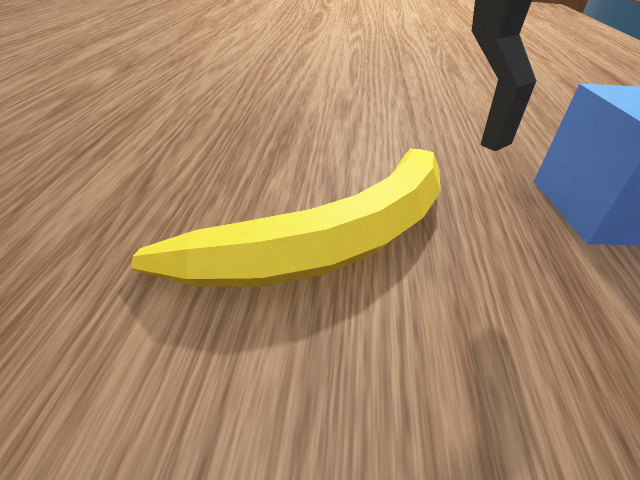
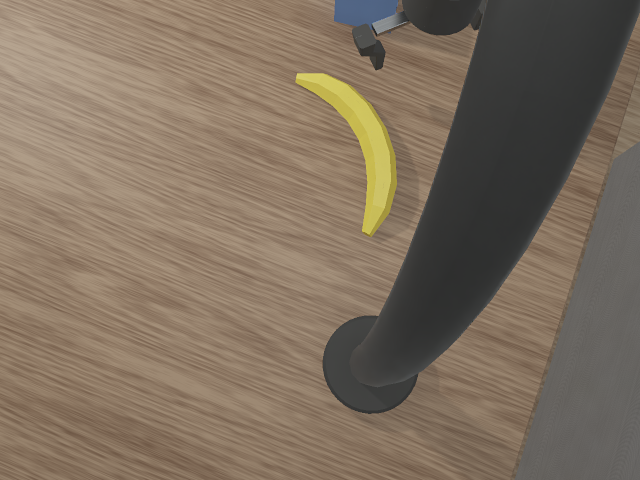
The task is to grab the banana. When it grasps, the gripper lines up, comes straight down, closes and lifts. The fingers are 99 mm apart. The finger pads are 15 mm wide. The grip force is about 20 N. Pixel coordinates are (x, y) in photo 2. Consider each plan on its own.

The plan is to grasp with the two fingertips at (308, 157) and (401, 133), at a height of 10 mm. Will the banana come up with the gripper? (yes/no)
yes

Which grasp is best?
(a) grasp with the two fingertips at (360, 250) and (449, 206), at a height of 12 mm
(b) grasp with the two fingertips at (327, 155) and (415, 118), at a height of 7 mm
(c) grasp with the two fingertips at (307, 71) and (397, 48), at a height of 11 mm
(b)

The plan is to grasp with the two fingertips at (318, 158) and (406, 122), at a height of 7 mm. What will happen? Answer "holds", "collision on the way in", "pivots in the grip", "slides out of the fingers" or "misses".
holds

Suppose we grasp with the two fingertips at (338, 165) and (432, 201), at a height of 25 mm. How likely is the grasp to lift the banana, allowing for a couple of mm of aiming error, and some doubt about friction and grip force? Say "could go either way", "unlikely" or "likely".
unlikely

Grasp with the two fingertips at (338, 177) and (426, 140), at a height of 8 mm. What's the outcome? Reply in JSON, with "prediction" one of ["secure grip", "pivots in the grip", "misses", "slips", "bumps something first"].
{"prediction": "secure grip"}

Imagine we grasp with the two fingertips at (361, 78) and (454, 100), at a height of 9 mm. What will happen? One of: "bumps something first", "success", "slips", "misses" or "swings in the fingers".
misses
